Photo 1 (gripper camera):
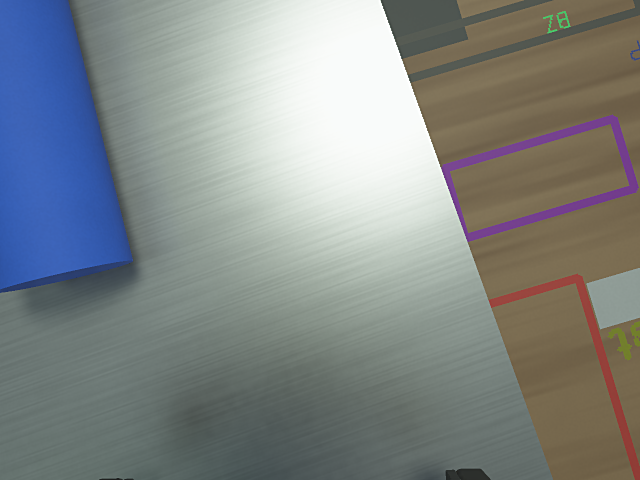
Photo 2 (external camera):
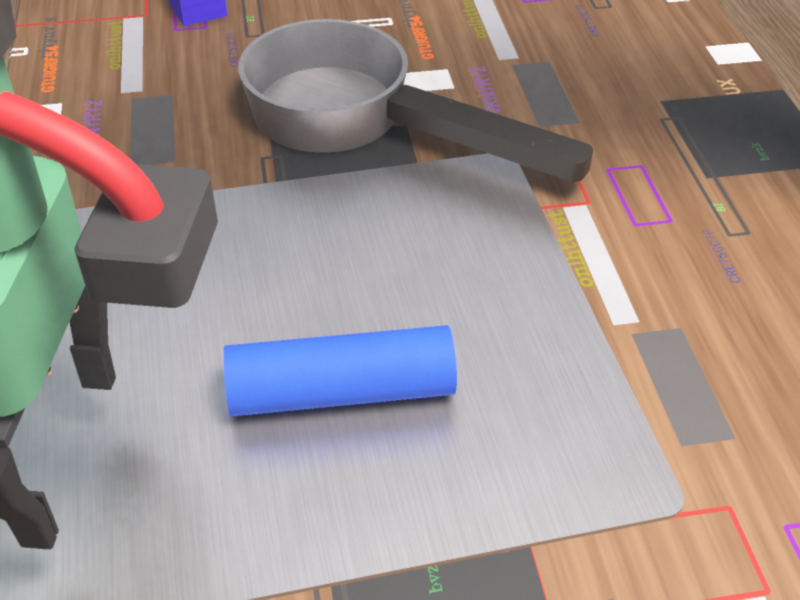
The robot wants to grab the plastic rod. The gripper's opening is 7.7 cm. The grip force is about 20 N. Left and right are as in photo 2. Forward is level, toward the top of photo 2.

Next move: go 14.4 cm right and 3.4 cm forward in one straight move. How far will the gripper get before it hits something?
About 5.2 cm
